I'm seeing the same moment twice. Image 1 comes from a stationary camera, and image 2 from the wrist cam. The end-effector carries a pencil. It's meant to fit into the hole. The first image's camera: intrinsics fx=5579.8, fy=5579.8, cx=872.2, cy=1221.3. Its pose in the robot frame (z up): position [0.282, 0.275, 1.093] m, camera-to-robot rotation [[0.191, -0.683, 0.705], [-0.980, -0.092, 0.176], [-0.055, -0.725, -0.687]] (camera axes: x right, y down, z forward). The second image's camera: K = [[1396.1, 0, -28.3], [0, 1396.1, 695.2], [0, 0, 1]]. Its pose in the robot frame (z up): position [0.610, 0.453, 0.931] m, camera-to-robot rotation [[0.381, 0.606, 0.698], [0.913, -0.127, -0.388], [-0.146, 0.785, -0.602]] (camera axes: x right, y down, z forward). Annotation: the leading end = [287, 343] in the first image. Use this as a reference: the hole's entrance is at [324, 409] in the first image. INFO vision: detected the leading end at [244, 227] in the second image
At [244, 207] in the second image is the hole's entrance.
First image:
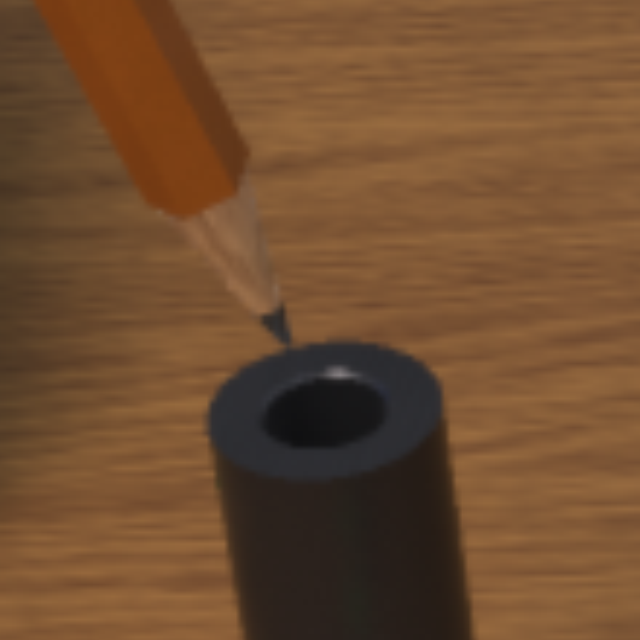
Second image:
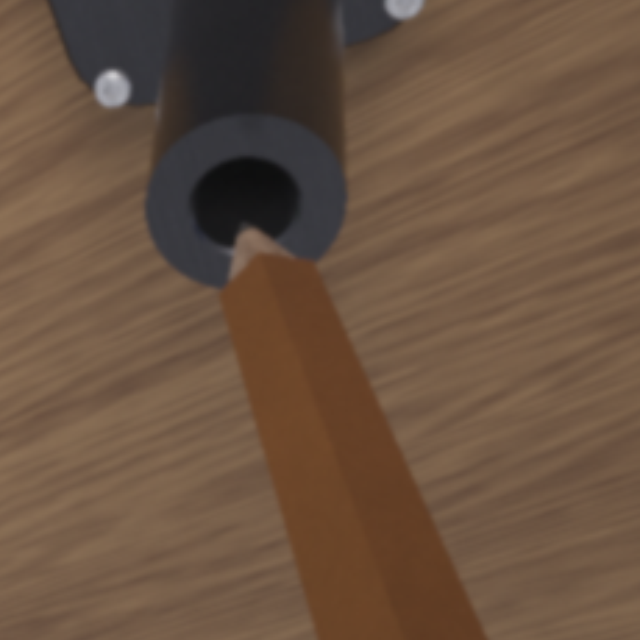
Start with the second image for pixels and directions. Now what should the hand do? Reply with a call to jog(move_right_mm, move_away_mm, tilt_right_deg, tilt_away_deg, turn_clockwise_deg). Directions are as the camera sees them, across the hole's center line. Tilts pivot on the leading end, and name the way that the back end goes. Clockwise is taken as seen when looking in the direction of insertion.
jog(-0.1, 4.2, -8, 15, 0)
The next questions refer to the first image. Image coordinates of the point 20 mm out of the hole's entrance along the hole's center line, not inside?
[298, 231]
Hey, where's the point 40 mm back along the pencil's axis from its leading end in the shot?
[118, 30]
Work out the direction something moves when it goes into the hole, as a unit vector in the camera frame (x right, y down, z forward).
[0.06, 0.72, 0.69]
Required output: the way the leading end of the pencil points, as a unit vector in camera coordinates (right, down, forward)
[0.29, 0.57, 0.77]
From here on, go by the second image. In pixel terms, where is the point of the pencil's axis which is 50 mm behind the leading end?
[321, 436]
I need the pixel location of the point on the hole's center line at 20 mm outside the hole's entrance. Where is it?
[239, 316]
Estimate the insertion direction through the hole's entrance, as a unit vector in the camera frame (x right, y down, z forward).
[0.15, -0.79, 0.60]
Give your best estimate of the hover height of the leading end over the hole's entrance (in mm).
10.1 mm
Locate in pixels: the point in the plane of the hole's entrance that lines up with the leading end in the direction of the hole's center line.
[247, 174]
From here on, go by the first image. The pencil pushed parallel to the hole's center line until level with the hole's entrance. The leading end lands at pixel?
[301, 432]
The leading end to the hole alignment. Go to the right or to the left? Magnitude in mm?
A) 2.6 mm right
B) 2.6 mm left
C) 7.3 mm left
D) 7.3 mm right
A
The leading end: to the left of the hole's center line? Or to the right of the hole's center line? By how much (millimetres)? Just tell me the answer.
left, 2.6 mm
